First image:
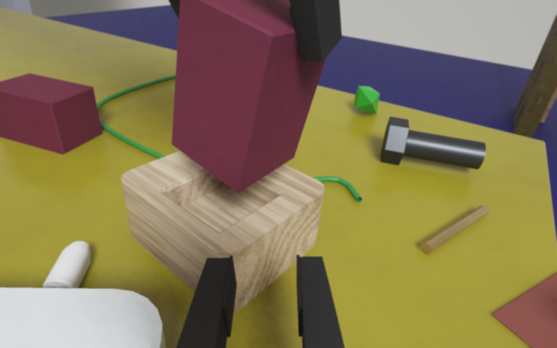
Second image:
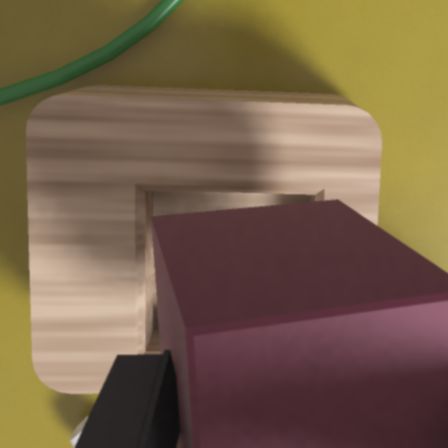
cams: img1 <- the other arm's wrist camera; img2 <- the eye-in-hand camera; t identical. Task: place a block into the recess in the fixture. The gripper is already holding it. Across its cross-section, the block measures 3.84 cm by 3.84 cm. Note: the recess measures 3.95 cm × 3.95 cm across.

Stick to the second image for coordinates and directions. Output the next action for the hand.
Tilt the block's tail end 11° to the left, pivoting on its tip. Roll it 4° clockwise, as seen from its tail end. Move the block 5.2 mm to the left and 2.9 mm away from the viewer. Then slide it straight in.
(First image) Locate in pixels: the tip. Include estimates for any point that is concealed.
(235, 152)
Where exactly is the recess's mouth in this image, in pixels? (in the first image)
(222, 190)
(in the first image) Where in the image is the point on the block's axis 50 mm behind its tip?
(256, 42)
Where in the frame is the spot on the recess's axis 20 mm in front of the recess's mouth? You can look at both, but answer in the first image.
(222, 153)
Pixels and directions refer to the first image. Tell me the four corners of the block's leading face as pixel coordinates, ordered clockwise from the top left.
(174, 146), (233, 121), (291, 158), (237, 192)
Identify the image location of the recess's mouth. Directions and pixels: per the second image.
(229, 276)
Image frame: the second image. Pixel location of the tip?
(251, 295)
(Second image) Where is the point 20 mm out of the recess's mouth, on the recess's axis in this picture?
(225, 305)
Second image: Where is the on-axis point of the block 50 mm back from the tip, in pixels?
(316, 403)
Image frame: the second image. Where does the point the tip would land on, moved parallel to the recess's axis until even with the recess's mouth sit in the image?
(252, 265)
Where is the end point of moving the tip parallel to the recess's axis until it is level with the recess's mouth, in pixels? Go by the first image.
(234, 193)
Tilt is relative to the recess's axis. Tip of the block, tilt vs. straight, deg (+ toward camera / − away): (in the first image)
-8°
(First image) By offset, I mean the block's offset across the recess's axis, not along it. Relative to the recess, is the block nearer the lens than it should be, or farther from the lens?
Nearer
